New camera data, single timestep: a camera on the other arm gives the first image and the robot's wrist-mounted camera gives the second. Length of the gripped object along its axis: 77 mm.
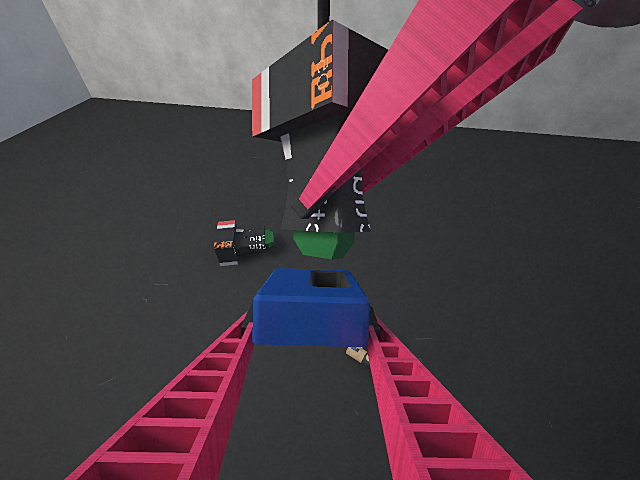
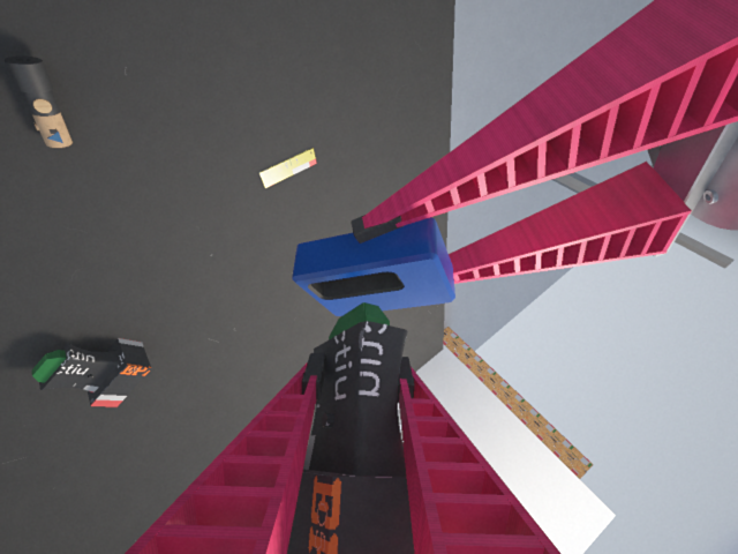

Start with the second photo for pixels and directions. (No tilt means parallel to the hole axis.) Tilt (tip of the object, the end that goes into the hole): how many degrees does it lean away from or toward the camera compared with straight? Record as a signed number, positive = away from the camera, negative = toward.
-2°
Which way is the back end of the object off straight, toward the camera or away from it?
Away from the camera, by 2°.
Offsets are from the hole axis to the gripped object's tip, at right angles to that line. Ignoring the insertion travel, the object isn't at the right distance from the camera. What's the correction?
Bring it closer to the camera.
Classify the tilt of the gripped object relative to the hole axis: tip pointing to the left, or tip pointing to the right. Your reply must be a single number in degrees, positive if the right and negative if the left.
0
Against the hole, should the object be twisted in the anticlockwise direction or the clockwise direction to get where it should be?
clockwise
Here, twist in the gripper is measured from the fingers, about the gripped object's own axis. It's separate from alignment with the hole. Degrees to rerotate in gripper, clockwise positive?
-28°
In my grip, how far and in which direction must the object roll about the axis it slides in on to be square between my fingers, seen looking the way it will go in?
28° counterclockwise
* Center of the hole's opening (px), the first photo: [328, 277]
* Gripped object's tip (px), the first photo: [322, 256]
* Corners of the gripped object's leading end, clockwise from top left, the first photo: [302, 254], [313, 253], [343, 258], [331, 259]
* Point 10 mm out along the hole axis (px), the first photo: [329, 254]
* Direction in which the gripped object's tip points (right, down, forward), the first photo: [-0.01, 1.00, 0.07]
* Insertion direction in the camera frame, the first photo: [-0.03, 1.00, 0.08]
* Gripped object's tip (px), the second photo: [357, 312]
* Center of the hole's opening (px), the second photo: [355, 287]
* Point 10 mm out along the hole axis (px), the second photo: [354, 311]
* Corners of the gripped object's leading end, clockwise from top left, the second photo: [338, 318], [363, 302], [379, 306], [352, 321]
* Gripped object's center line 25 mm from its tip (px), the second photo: [354, 380]
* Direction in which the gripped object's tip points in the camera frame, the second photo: [0.03, -0.89, 0.45]
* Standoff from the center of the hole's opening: 9.2 mm
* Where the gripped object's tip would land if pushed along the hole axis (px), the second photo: [359, 290]
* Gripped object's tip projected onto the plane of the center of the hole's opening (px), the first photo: [321, 277]
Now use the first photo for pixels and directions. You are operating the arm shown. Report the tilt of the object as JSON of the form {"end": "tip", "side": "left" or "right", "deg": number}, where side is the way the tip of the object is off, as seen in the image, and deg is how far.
{"end": "tip", "side": "right", "deg": 2}
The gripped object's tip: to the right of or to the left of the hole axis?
Left
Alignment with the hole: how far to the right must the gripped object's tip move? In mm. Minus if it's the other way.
+3.0
